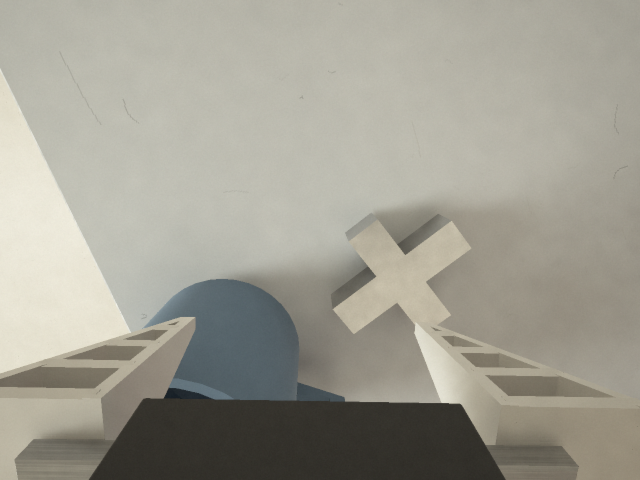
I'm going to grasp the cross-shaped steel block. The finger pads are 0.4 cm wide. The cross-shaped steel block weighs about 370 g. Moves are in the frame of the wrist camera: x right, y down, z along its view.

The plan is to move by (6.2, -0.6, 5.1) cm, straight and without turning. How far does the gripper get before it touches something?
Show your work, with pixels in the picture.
Path of the gripper's tip: (306, 325) to (443, 289)
Height above the table: 8.9 cm to 3.9 cm
Nothing is in the way.
Answer: All the way

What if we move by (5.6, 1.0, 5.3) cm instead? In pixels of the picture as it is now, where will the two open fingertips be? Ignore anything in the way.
(351, 320) and (507, 324)
